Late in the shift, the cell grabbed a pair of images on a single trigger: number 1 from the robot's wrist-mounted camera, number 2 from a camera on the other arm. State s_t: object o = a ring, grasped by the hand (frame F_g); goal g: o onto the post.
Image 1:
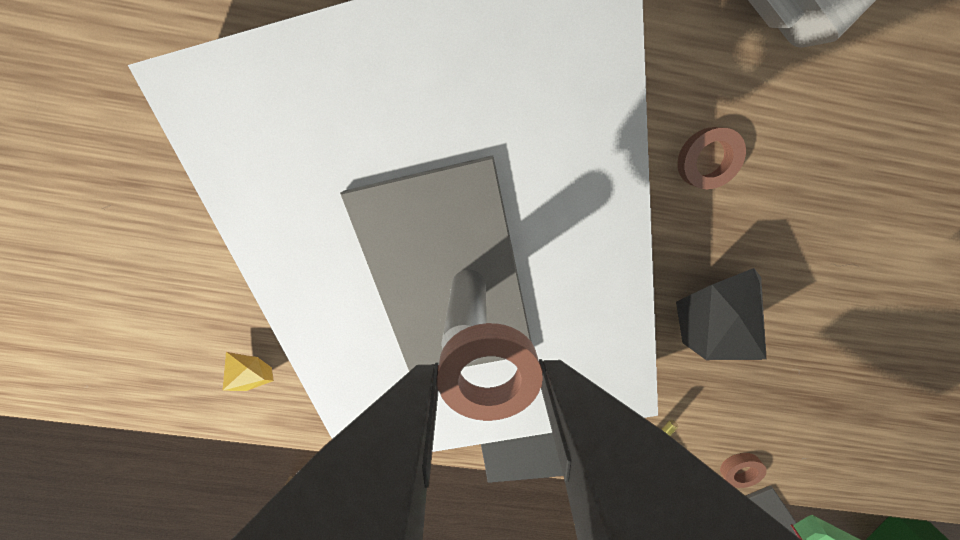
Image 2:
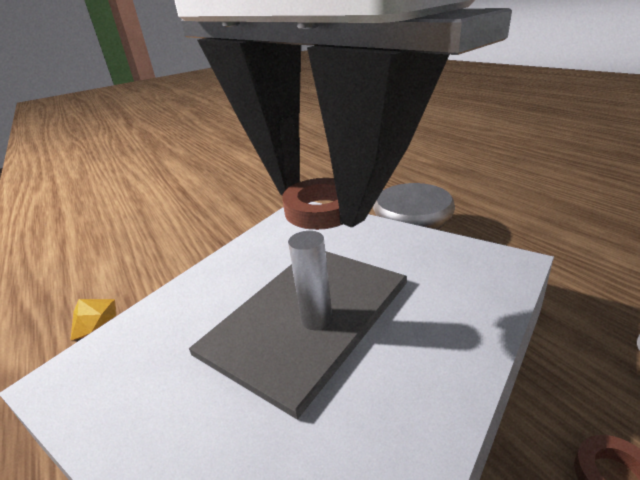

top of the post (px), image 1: (464, 344)
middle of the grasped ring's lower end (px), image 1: (488, 364)
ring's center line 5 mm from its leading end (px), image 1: (489, 376)
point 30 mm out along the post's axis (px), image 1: (458, 420)
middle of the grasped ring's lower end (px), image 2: (321, 210)
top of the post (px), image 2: (306, 239)
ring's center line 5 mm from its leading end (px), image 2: (320, 198)
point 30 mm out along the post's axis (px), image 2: (296, 167)
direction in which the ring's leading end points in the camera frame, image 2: [0.08, 0.83, 0.54]
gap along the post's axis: 13.8 mm
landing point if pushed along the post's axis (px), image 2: (324, 242)
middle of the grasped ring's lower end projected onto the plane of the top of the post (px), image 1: (487, 335)
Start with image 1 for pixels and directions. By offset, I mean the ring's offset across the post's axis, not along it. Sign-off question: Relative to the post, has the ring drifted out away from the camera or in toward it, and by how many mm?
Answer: In toward the camera, 3.5 mm
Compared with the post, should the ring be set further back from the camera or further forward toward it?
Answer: Further back
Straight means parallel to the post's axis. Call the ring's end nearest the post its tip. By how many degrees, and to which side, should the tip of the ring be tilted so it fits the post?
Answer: 2° to the right
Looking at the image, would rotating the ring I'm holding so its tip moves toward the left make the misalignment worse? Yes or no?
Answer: Yes
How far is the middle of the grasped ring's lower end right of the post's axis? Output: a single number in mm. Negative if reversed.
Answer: 7.2
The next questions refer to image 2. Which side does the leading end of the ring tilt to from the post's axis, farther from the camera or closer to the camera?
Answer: farther
